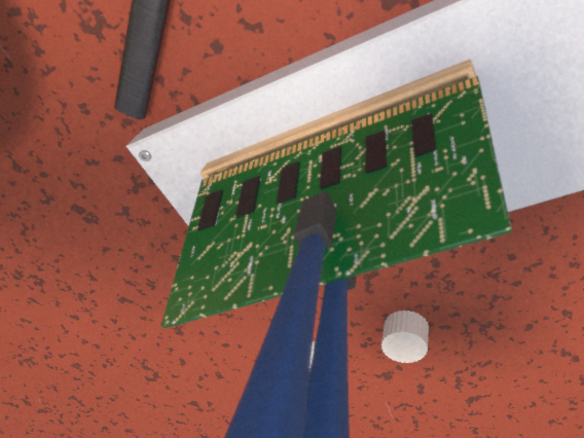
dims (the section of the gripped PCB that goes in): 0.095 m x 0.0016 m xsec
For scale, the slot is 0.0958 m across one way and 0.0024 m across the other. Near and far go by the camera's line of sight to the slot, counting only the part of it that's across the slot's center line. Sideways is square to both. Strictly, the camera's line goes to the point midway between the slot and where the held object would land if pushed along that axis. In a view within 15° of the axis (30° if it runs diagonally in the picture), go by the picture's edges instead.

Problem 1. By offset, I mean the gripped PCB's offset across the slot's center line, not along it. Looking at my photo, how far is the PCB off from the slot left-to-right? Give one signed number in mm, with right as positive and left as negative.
+0.6 mm
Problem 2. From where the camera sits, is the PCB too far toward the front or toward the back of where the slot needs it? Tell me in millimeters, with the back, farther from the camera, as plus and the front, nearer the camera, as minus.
-4.8 mm
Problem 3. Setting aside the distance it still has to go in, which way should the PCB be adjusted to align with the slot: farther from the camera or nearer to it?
Farther
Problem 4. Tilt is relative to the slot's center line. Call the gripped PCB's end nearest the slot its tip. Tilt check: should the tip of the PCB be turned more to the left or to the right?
right
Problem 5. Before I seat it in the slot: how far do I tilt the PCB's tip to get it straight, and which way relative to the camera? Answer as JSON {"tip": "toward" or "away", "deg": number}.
{"tip": "away", "deg": 10}
